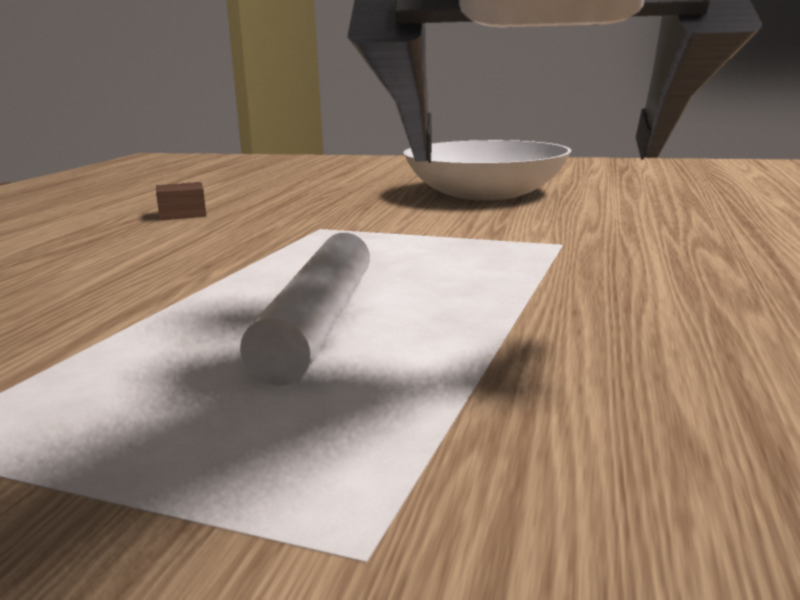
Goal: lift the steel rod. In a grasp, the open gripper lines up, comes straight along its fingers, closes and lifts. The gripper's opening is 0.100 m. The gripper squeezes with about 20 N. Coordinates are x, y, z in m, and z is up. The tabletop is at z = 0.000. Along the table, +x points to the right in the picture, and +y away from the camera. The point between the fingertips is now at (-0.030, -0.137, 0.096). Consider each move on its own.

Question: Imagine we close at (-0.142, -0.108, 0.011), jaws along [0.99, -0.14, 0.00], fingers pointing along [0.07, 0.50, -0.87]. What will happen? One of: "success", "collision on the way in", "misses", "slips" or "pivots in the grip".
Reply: success

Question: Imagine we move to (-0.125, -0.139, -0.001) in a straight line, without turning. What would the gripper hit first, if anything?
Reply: The steel rod

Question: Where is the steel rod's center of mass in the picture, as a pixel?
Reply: (316, 295)

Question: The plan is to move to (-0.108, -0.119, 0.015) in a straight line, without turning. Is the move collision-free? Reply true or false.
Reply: false
